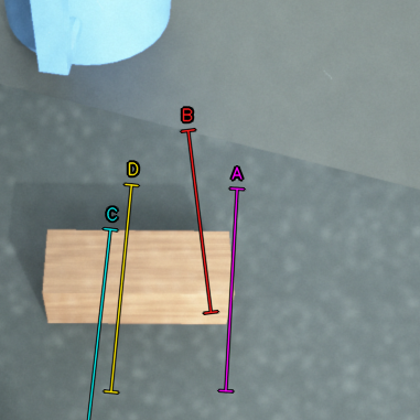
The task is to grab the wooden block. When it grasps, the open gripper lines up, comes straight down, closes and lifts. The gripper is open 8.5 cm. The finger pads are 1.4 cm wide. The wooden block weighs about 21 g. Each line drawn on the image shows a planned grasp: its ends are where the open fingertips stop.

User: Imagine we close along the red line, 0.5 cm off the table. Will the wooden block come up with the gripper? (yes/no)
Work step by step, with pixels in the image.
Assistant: Open fingertips: [188, 130] and [210, 312]
Way in: a finger hits the wooden block at [233, 289].
Answer: no
